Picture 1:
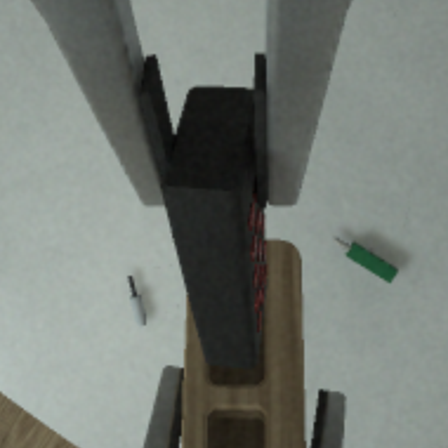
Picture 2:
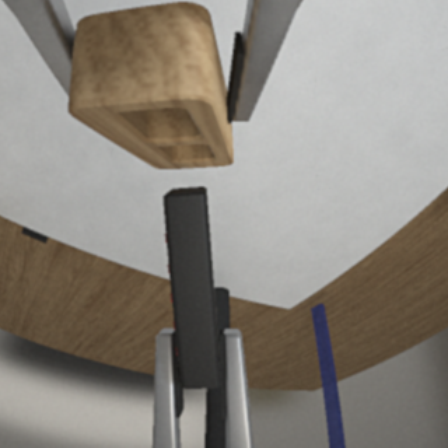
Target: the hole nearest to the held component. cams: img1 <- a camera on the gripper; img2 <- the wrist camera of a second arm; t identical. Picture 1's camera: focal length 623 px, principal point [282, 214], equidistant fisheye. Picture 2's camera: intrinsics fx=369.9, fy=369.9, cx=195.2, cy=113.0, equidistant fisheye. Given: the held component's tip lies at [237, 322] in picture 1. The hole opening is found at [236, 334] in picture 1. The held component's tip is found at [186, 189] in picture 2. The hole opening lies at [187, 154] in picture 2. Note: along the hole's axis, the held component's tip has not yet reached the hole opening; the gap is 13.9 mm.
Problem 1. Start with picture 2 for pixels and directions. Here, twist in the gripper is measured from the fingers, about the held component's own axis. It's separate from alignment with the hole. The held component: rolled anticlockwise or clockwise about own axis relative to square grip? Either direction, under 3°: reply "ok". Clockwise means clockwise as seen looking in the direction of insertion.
clockwise
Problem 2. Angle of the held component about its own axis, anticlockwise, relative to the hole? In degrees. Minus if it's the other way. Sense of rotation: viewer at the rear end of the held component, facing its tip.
-6
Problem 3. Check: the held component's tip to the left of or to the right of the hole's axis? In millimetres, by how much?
1 mm left
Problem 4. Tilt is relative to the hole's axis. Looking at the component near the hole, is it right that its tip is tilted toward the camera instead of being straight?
Yes
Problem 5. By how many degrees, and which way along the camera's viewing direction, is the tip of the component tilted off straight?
10° toward the camera
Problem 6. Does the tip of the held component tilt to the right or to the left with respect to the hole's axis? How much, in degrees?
3° left
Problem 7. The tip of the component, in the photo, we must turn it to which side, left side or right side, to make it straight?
right
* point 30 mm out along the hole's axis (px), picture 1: [231, 305]
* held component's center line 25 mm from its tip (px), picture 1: [231, 280]
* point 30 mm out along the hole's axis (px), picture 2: [189, 230]
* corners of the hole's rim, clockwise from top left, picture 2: [154, 147], [205, 144], [214, 160], [174, 163]
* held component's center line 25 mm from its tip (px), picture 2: [191, 251]
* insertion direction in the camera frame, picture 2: [-0.03, -0.95, 0.30]
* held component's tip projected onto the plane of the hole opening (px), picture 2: [185, 155]
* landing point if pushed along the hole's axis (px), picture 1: [239, 334]
